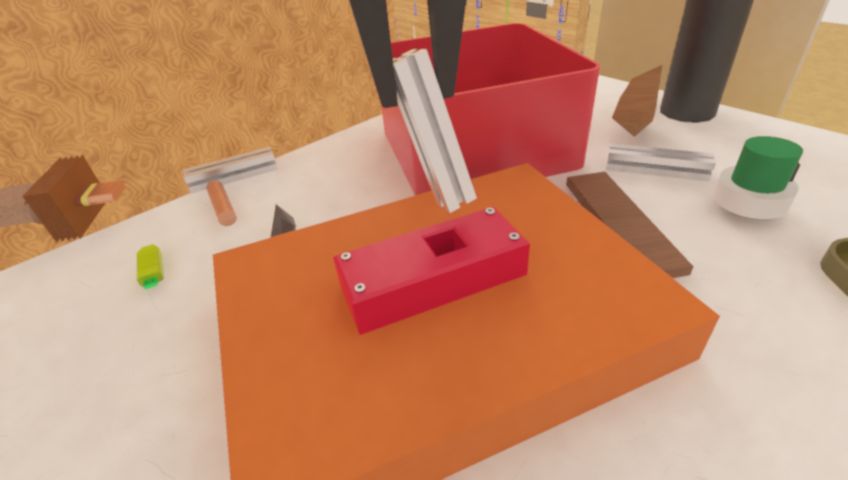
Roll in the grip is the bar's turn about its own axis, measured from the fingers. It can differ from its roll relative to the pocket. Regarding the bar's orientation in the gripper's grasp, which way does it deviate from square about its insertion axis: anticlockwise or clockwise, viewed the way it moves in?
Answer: Anticlockwise

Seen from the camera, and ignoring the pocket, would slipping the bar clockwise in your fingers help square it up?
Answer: Yes

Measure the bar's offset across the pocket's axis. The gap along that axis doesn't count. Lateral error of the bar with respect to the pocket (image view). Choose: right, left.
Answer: Right

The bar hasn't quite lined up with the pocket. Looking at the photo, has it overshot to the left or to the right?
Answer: It has overshot to the right.

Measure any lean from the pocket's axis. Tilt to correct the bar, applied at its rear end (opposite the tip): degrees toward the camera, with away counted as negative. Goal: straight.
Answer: 7°

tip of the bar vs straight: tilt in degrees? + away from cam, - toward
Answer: -7°

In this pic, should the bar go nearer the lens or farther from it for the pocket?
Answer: Nearer

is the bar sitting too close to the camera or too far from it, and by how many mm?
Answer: too far from the camera, 16.5 mm

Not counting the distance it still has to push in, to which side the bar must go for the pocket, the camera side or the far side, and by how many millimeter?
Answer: To the camera side, 16.5 mm.

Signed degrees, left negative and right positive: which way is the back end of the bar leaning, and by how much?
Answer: -16°

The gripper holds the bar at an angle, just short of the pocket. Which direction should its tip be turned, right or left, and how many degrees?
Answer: Left, 16 degrees
